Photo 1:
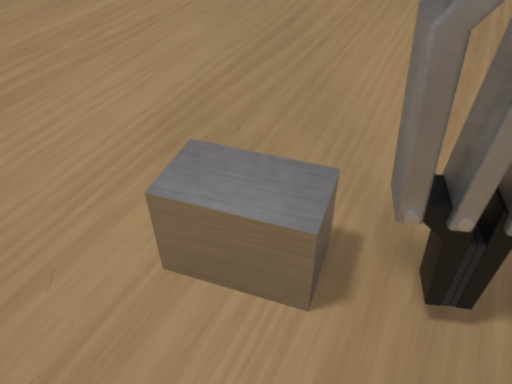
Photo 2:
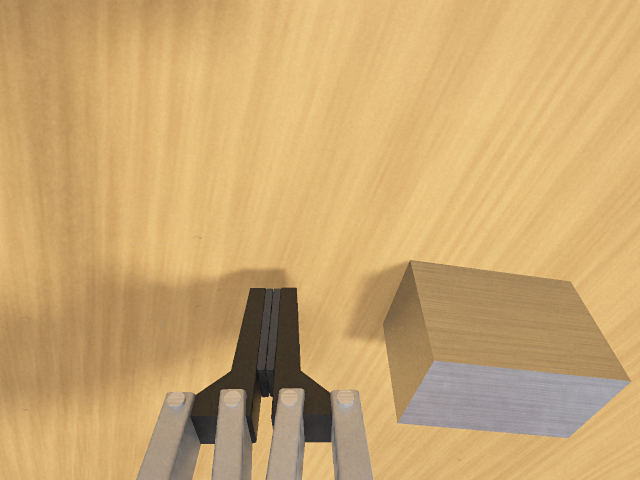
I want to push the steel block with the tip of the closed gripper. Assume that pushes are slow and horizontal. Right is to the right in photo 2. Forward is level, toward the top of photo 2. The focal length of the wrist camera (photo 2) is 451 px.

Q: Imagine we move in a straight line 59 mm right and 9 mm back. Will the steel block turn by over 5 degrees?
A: No

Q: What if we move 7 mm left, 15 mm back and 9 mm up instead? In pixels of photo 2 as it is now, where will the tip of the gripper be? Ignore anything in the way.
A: (257, 350)

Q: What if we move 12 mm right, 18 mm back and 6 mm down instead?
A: (308, 321)

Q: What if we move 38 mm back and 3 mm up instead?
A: (280, 371)

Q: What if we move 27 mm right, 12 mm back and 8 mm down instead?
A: (346, 308)
